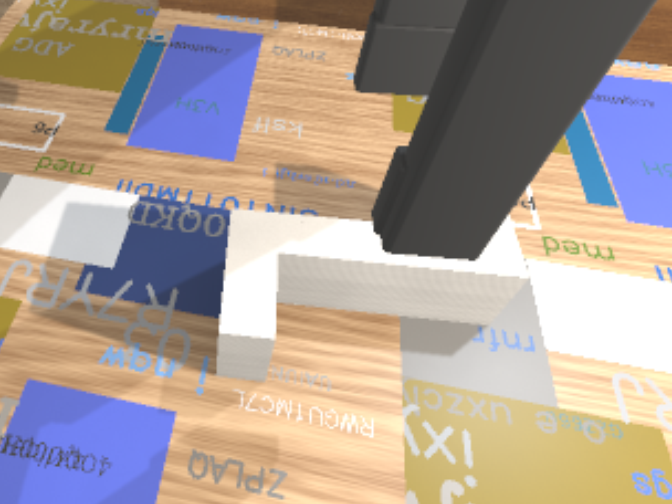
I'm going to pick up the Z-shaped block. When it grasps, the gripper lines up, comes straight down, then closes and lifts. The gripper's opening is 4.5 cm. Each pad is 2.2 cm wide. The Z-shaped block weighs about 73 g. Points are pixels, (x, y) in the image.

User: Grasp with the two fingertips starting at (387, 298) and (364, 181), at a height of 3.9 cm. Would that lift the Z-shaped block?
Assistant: No.
